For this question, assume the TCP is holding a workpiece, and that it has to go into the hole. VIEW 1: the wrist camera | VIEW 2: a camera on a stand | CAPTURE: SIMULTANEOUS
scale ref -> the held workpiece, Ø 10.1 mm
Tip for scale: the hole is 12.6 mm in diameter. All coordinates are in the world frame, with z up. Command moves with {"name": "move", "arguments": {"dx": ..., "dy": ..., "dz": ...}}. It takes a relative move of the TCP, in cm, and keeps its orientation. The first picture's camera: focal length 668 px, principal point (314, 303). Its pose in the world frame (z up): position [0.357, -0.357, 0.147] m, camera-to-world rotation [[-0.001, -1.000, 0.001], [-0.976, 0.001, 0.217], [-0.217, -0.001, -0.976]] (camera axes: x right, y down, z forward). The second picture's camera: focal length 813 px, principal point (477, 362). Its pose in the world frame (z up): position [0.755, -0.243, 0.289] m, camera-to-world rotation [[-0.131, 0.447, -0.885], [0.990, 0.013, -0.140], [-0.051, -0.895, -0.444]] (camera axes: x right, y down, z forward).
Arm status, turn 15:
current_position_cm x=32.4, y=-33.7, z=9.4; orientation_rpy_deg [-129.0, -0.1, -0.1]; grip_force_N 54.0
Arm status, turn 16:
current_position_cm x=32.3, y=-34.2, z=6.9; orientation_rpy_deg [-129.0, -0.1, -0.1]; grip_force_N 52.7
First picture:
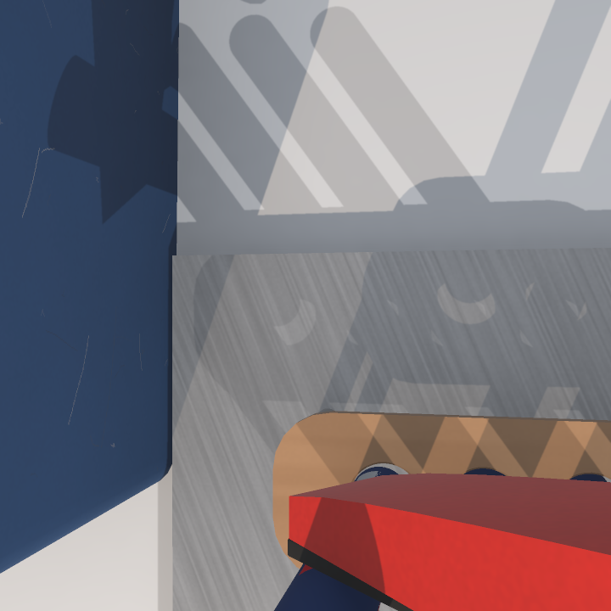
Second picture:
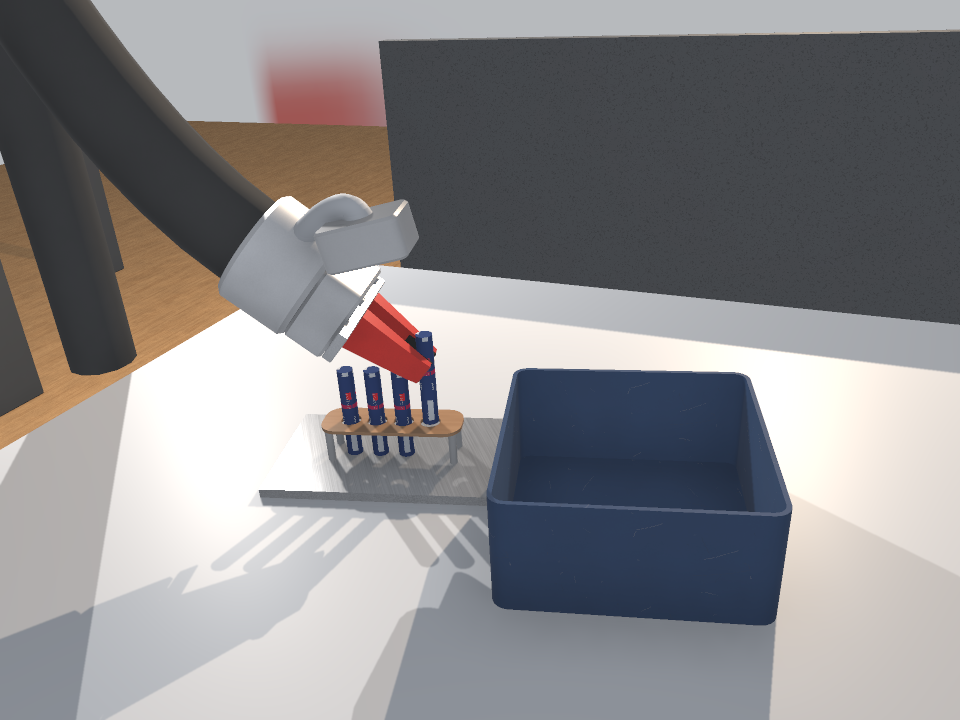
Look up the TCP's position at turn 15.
x=32.4, y=-33.7, z=9.4

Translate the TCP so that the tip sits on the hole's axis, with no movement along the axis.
{"name": "move", "arguments": {"dx": -0.1, "dy": -0.1, "dz": 0.0}}

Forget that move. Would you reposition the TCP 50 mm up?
{"name": "move", "arguments": {"dx": 0.0, "dy": 0.0, "dz": 5.0}}
